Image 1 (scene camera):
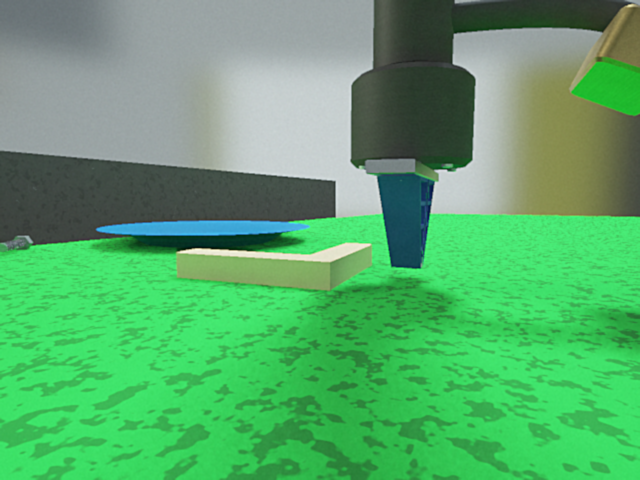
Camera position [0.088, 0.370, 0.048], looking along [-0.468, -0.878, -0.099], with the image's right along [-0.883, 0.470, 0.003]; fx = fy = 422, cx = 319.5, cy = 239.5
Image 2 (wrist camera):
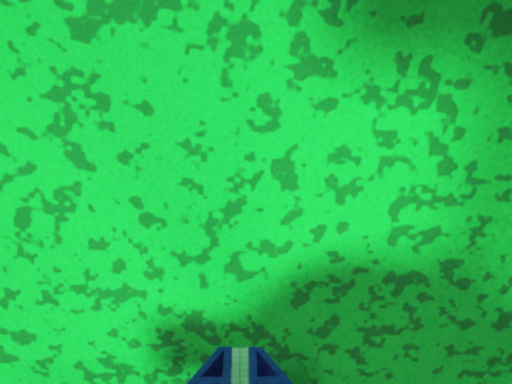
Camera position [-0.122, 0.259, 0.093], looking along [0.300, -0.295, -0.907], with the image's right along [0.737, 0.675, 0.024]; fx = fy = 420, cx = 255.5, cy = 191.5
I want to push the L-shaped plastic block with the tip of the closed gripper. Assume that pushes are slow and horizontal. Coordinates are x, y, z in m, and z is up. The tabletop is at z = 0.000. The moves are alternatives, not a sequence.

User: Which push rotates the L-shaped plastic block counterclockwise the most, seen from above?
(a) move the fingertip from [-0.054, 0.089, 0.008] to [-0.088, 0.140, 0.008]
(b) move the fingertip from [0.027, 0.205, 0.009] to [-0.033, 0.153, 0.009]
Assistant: (b)

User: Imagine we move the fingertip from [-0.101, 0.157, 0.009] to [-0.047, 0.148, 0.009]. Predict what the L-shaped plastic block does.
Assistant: It slides along with almost no turn.

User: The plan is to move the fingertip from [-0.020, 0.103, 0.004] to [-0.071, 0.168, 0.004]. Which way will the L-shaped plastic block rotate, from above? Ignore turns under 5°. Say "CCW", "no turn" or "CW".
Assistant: CW

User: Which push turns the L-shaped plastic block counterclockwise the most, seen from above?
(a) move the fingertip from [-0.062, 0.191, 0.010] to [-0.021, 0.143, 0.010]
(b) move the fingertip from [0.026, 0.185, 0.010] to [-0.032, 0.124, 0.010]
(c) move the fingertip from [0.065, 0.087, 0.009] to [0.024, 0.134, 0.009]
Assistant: (c)

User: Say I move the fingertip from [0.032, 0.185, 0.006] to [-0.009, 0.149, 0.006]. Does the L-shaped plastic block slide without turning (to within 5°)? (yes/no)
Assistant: yes

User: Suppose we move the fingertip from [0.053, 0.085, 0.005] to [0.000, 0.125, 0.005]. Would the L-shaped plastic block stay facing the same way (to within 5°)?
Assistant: Yes.
